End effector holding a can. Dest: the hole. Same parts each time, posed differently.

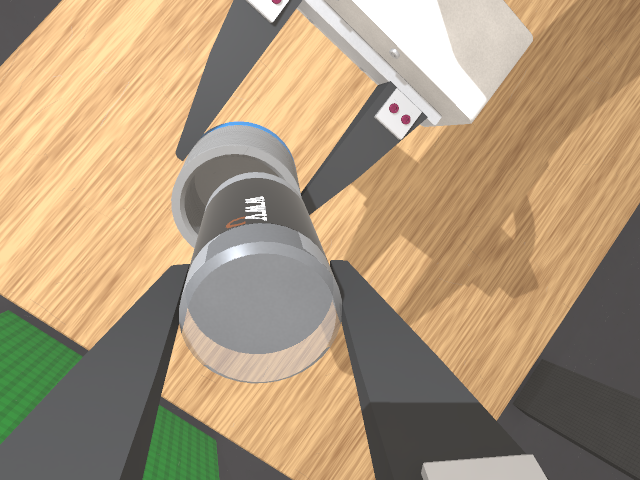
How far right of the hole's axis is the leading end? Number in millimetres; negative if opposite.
7.5
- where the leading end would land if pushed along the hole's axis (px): (256, 208)
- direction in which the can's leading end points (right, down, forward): [-0.15, -0.37, 0.92]

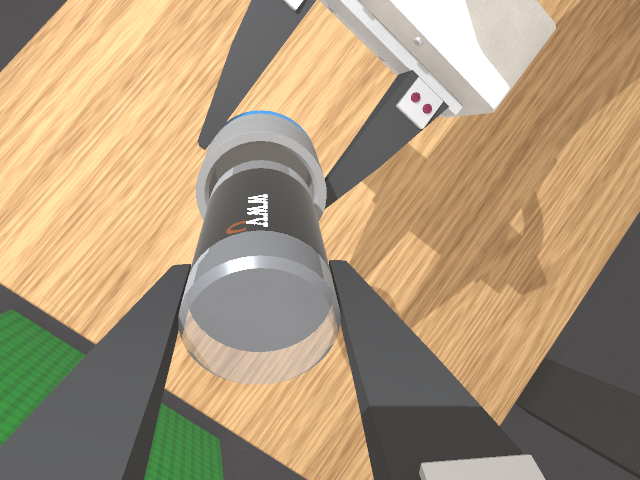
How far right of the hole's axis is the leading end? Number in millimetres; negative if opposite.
0.0
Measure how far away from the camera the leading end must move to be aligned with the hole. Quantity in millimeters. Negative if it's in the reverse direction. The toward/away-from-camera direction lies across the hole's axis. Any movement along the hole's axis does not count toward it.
0.0
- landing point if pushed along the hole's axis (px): (262, 196)
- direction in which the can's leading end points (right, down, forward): [-0.11, -0.47, 0.88]

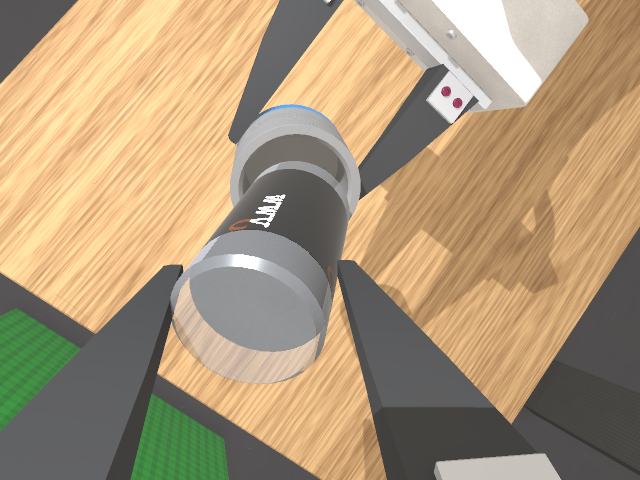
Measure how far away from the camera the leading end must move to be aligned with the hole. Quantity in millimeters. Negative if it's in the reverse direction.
-3.1
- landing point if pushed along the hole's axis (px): (297, 197)
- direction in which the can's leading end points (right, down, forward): [0.14, -0.46, 0.88]

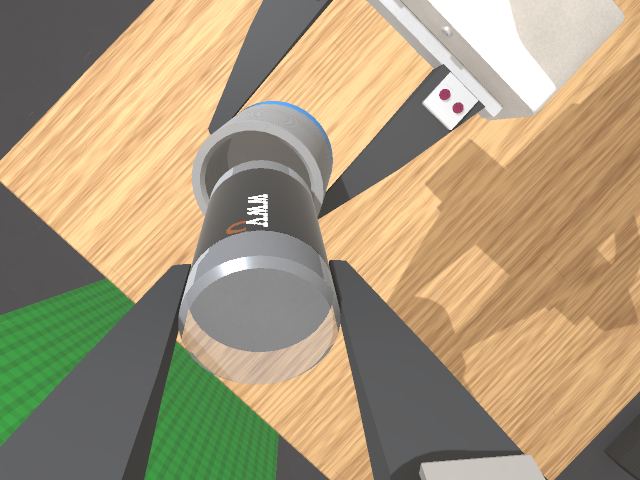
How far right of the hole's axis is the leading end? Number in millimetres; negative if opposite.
3.4
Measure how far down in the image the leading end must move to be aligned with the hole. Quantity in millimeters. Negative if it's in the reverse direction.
-5.0
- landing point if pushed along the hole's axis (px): (266, 201)
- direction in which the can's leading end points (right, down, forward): [-0.11, -0.47, 0.88]

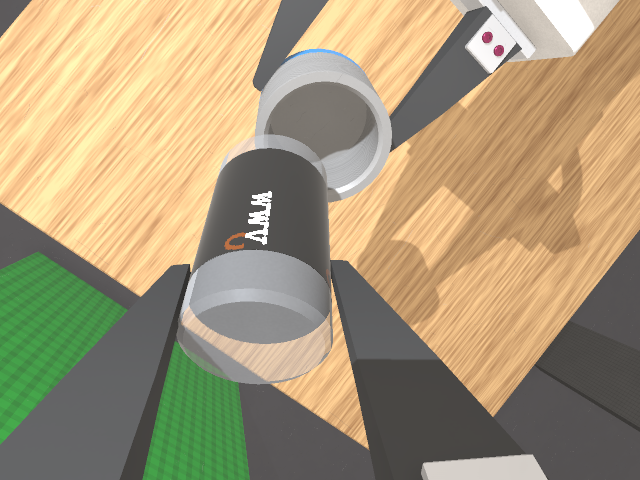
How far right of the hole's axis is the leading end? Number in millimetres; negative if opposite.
-19.3
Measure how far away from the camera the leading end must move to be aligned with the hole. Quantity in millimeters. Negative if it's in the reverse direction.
-8.1
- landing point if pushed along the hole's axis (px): (274, 166)
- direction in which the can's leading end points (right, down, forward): [-0.01, -0.67, 0.74]
